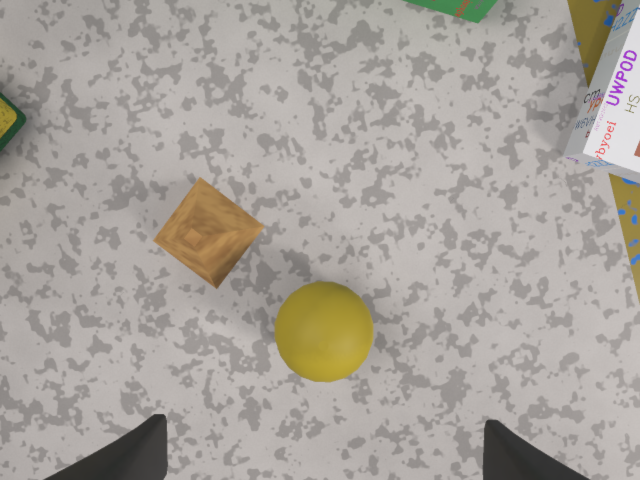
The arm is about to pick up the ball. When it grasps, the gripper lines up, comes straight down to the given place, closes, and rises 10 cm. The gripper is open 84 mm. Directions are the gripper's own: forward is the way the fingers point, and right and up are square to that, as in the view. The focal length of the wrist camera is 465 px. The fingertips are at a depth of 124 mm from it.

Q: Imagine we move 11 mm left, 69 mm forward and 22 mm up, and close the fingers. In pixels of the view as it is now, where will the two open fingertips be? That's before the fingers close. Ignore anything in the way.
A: (197, 305) and (402, 307)

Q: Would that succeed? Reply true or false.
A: false
